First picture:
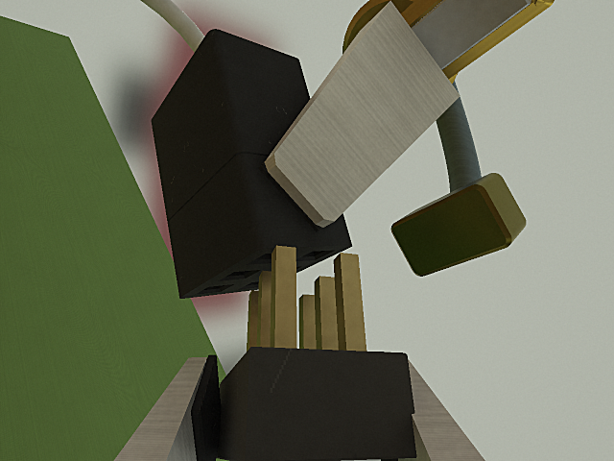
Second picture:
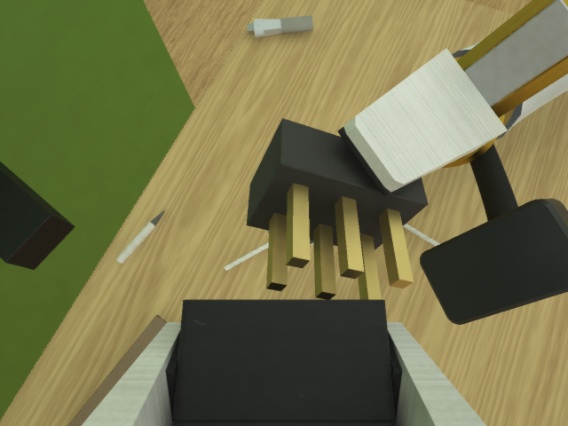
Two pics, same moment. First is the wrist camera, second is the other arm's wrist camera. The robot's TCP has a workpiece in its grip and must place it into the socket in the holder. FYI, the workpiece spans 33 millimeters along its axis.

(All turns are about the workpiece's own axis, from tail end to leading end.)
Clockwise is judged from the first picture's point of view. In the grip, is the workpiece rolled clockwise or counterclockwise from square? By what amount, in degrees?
clockwise, 15.9 degrees
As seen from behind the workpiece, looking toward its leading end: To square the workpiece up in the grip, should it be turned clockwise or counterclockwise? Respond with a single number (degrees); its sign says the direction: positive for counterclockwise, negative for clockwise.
15.9
